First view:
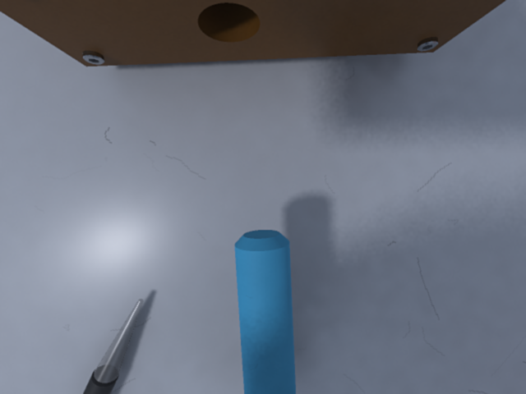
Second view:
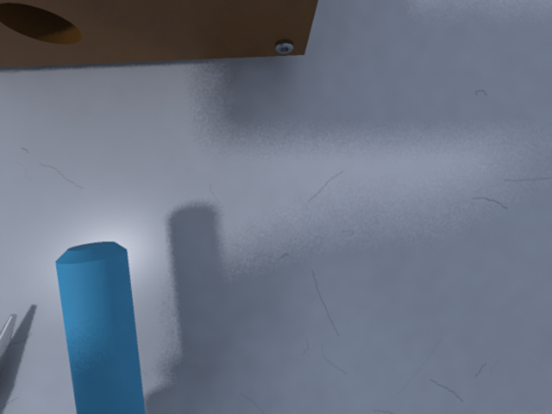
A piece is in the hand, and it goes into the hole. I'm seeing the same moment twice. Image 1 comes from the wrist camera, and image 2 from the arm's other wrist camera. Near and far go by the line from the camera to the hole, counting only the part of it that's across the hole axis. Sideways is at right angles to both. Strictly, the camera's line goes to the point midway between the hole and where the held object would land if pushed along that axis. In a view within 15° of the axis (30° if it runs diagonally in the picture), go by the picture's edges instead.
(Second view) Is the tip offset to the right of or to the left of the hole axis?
right
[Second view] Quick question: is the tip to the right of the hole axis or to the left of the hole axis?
right
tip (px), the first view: [261, 233]
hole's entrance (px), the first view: [229, 24]
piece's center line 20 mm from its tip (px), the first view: [266, 319]
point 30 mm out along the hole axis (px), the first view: [238, 173]
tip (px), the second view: [92, 245]
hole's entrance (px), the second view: [41, 26]
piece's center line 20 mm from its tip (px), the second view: [103, 335]
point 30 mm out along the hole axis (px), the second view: [62, 182]
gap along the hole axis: 43.5 mm
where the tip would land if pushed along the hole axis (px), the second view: [65, 26]
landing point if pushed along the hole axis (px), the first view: [250, 25]
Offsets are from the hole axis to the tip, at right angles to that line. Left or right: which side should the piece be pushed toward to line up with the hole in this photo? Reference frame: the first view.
left
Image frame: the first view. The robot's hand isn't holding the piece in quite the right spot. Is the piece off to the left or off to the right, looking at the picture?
It's off to the right.
